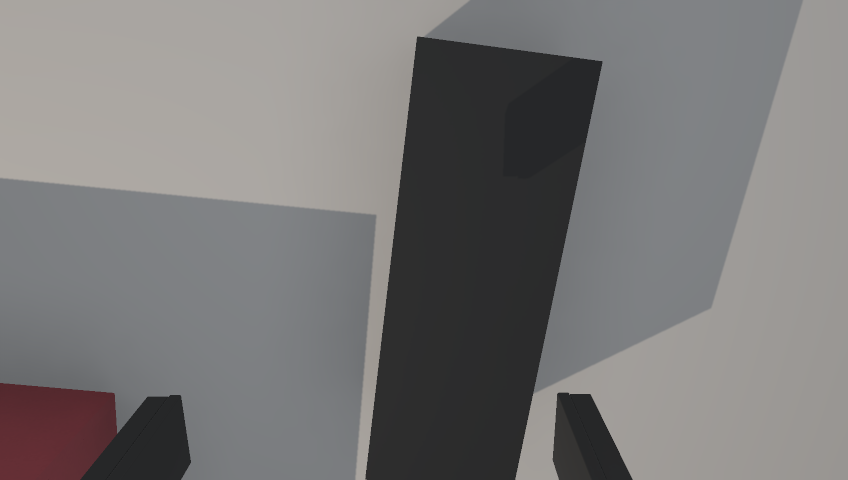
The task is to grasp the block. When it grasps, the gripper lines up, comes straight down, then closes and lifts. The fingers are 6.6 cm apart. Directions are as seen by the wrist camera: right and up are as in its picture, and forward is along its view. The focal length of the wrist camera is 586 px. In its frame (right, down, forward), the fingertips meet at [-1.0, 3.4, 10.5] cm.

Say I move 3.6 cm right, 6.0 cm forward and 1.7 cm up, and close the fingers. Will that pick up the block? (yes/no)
no

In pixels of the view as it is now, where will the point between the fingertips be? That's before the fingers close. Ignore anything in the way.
[518, 299]

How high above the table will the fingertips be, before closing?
1.3 cm
